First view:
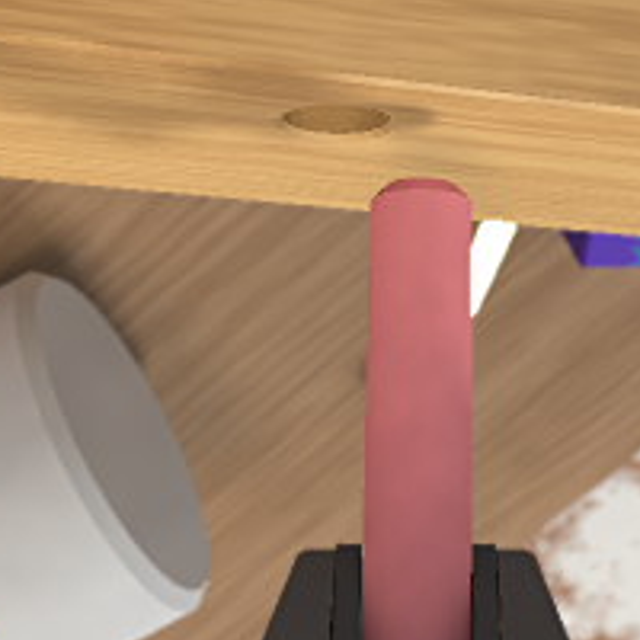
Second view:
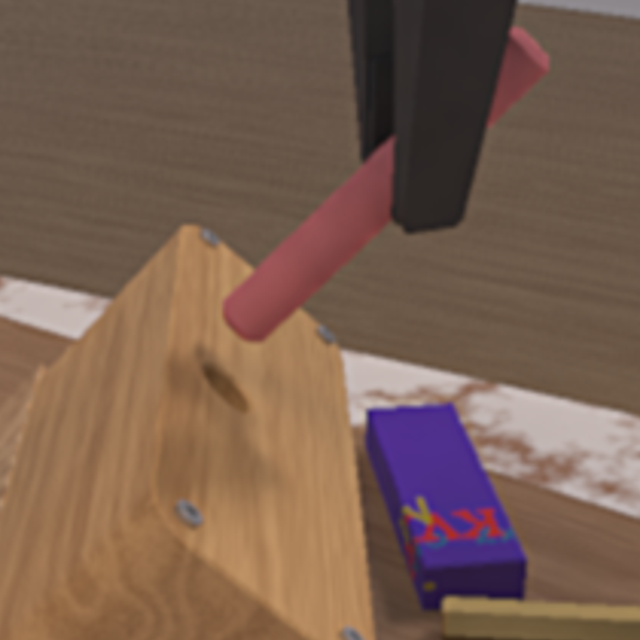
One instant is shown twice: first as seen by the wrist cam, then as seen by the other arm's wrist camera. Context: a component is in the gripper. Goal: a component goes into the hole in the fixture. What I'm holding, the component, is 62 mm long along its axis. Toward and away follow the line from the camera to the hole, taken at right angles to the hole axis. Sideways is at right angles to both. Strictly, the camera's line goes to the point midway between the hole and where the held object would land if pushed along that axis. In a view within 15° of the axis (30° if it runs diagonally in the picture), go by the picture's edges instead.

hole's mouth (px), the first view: [336, 124]
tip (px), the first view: [421, 186]
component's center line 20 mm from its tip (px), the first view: [418, 424]
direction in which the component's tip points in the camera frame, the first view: [0.01, -0.94, 0.35]
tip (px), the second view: [236, 327]
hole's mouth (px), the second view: [228, 387]
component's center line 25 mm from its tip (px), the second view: [353, 215]
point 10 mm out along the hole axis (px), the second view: [273, 342]
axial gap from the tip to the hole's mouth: 6 mm
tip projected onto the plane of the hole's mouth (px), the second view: [210, 354]
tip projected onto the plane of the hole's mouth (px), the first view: [421, 119]
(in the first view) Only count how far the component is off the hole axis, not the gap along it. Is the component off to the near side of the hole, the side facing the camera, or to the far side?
near
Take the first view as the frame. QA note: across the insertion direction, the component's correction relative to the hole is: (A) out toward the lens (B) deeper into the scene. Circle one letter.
B
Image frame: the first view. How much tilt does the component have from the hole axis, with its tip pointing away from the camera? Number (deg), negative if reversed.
-1
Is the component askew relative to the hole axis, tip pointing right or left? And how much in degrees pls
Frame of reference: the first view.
1° right
